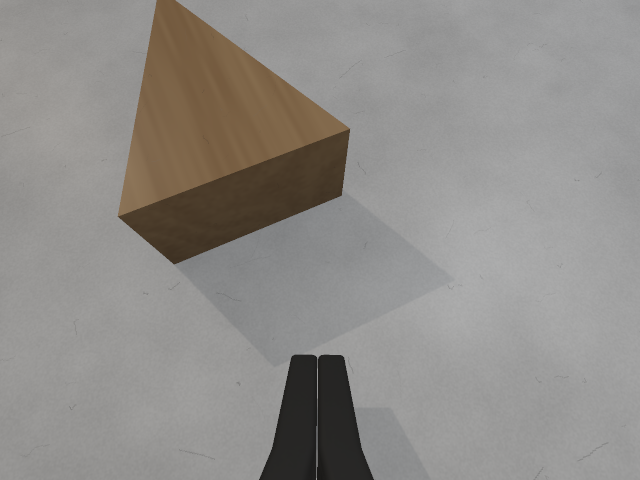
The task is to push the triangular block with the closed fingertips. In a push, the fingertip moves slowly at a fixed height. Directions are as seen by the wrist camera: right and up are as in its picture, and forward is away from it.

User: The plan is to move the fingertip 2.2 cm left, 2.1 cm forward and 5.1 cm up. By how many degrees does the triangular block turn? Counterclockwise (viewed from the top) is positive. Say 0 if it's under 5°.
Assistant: 0

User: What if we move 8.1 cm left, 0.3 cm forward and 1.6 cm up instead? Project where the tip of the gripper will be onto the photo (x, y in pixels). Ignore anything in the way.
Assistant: (18, 317)
